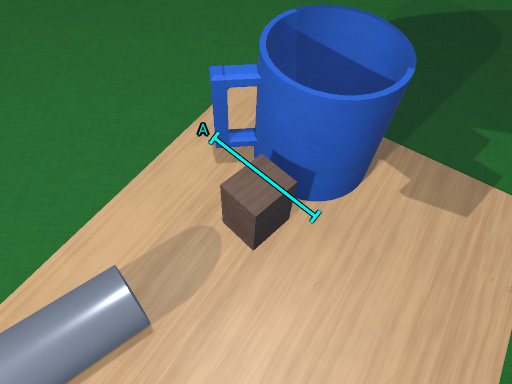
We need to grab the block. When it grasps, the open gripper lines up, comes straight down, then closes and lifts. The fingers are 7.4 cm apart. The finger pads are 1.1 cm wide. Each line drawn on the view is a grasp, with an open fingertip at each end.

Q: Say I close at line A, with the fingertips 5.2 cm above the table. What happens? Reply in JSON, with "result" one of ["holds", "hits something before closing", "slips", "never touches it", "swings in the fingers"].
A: {"result": "never touches it"}
